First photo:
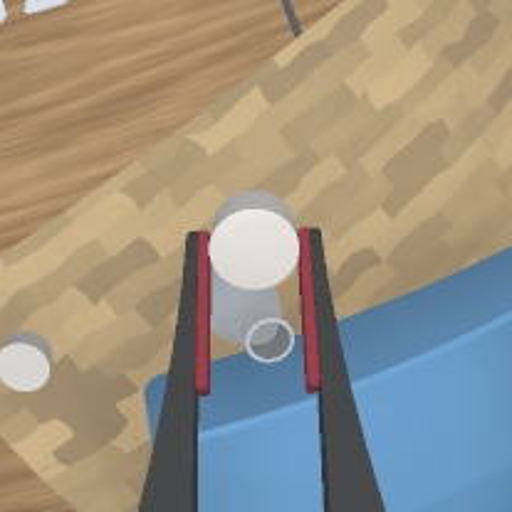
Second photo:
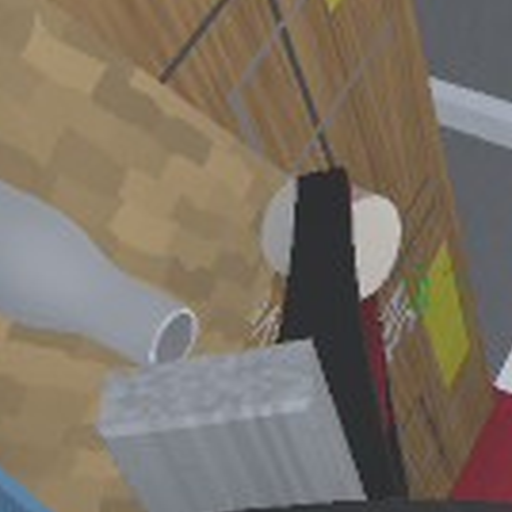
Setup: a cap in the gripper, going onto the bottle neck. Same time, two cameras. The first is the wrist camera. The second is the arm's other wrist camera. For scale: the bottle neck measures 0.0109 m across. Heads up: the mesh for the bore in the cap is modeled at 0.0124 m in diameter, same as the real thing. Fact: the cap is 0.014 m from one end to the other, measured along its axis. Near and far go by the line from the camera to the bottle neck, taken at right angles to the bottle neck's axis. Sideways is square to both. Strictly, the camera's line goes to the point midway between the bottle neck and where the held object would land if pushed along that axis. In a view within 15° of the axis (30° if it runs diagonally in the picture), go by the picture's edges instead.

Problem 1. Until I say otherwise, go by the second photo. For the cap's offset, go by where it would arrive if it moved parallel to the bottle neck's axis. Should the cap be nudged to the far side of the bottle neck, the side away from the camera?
No
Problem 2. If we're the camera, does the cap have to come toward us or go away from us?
toward us
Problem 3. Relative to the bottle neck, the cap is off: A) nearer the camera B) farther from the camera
B
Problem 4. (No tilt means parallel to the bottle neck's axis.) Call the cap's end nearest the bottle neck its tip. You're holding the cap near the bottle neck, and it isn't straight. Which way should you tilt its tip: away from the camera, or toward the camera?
toward
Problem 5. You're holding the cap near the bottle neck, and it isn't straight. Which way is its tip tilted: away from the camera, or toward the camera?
away
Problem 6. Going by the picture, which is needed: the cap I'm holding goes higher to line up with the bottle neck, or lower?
lower
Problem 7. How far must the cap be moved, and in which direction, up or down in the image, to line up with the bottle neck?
24 mm down
